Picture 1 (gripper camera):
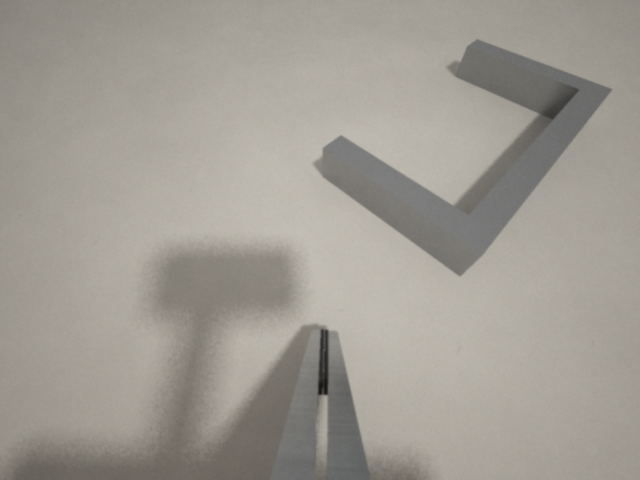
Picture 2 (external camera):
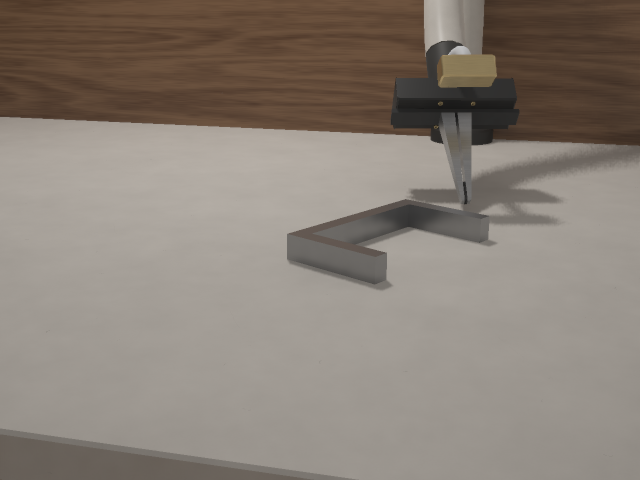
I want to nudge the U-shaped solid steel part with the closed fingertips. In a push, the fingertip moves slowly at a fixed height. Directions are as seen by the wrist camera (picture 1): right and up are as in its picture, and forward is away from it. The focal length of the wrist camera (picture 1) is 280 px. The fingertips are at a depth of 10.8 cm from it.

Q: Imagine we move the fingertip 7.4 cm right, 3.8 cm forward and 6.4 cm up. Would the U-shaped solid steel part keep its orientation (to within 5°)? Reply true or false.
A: true

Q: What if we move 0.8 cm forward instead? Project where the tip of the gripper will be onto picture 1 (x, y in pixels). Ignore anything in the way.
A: (324, 329)
